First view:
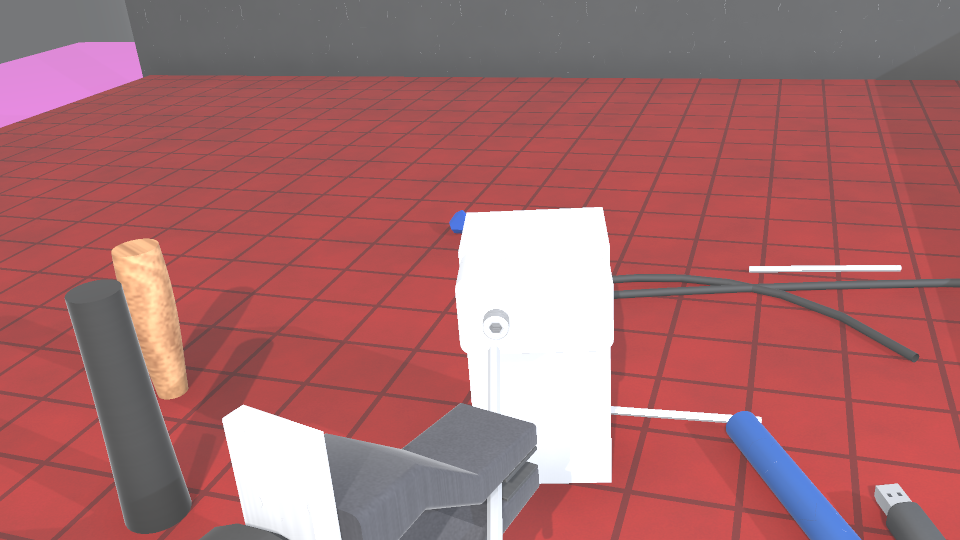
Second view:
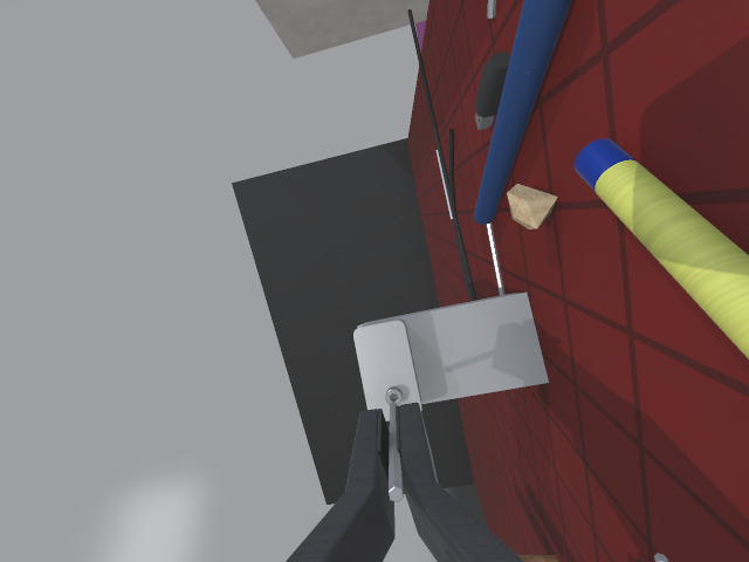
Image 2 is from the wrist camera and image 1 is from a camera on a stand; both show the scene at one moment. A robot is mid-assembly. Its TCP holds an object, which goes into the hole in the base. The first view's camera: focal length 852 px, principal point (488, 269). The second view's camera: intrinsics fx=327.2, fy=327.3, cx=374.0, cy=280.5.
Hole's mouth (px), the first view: (495, 328)
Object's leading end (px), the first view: (494, 349)
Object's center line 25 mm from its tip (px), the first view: (494, 400)
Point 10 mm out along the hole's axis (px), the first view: (494, 344)
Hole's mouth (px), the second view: (393, 397)
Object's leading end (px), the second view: (393, 405)
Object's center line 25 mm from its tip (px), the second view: (393, 420)
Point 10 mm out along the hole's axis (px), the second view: (392, 403)
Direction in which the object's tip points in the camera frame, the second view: [0.05, 0.13, 0.99]
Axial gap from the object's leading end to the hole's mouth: 12.0 mm
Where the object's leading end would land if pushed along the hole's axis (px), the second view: (394, 397)
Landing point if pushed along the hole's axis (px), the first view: (495, 330)
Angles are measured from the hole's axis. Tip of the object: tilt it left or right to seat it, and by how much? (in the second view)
Right by 3°
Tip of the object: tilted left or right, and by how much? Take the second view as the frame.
Left by 3°
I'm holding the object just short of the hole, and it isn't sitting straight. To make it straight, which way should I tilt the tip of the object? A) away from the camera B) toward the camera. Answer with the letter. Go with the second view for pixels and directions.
B
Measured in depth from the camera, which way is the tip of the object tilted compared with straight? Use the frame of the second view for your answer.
Away from the camera
